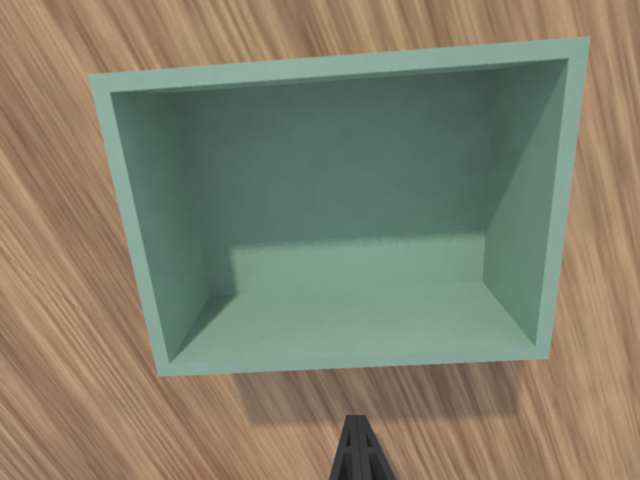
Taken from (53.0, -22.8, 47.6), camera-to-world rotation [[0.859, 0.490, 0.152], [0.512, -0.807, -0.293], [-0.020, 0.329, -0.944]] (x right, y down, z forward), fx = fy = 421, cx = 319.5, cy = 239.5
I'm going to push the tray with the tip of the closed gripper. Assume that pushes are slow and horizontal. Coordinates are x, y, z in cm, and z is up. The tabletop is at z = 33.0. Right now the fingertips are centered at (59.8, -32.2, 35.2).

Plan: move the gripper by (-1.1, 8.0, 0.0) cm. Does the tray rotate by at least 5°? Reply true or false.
true
